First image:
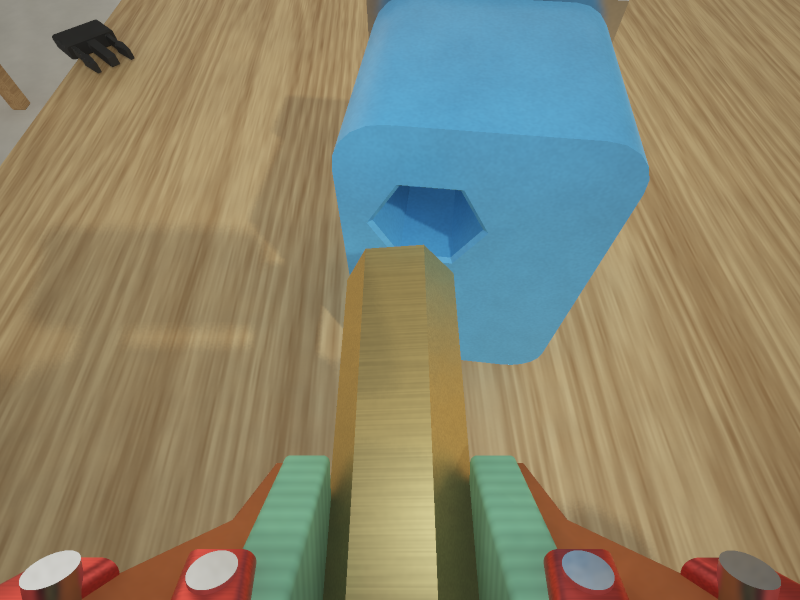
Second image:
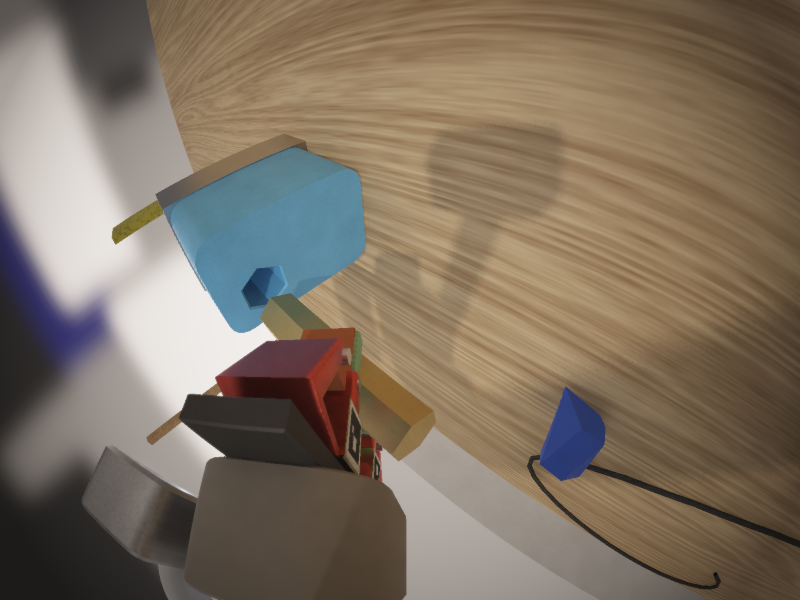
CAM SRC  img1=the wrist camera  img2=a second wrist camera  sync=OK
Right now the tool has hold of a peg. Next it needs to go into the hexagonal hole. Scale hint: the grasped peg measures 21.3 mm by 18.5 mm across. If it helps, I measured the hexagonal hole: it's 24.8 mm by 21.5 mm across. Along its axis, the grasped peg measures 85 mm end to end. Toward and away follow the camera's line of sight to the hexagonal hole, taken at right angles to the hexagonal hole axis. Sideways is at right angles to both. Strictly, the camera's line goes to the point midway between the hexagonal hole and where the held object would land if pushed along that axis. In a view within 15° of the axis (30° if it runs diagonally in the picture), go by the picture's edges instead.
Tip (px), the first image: [399, 276]
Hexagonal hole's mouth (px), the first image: [426, 228]
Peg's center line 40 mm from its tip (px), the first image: [399, 494]
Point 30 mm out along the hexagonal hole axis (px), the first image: [413, 349]
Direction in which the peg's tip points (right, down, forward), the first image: [0.00, -0.84, 0.54]
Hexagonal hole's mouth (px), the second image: [265, 287]
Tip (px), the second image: [280, 312]
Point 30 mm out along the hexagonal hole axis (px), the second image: [297, 322]
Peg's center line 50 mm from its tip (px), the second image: [345, 375]
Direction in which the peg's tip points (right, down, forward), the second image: [-0.71, -0.44, 0.55]
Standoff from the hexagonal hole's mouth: 15.3 mm
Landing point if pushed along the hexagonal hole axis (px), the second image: [264, 295]
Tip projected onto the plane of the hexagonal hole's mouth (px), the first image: [408, 220]
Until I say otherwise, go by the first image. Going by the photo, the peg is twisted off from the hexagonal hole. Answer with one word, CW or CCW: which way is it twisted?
CCW
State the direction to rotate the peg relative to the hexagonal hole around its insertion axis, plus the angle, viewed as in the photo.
clockwise, 6.0°
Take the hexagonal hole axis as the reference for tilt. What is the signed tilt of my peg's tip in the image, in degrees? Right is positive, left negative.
-6.8°
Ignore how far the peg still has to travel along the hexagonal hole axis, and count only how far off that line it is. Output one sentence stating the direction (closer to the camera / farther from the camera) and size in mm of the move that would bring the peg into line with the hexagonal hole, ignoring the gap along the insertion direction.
Move it 1.6 mm farther from the camera.
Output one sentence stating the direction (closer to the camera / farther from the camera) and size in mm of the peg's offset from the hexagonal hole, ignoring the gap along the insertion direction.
The peg is 1.6 mm closer to the camera.
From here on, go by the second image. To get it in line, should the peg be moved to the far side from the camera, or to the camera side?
To the camera side, 3.7 mm.
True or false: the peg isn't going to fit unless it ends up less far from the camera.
True
